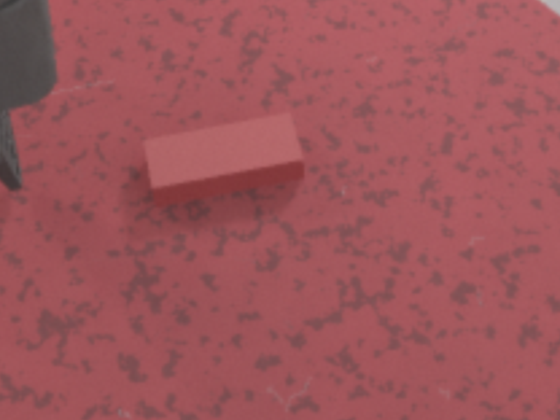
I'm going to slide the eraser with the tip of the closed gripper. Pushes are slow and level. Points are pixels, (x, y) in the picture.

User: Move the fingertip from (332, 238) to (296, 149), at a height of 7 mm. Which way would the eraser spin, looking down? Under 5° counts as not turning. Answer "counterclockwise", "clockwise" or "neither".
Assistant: counterclockwise
